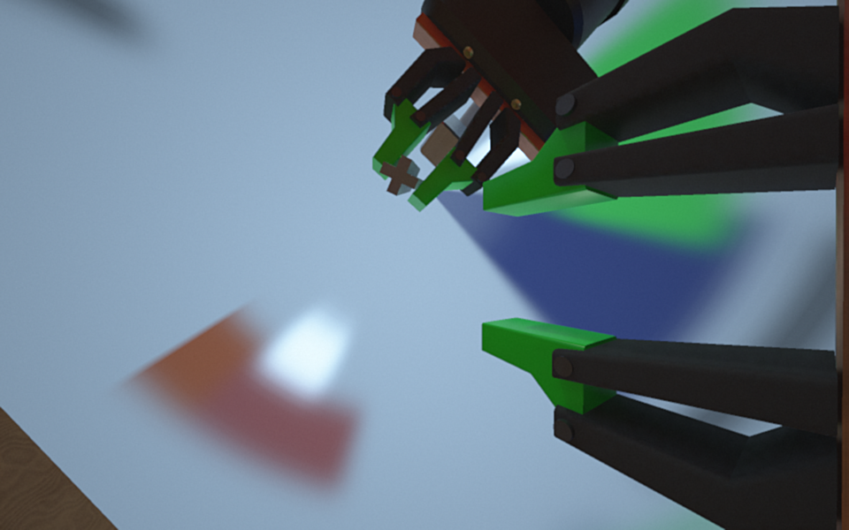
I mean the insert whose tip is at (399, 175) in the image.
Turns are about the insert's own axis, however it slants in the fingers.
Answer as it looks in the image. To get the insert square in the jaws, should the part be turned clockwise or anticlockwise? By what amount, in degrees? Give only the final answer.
17 degrees clockwise
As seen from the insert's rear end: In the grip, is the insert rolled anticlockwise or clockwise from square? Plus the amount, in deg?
17 degrees clockwise
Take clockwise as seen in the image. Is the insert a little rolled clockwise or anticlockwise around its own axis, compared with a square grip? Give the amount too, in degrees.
17 degrees anticlockwise
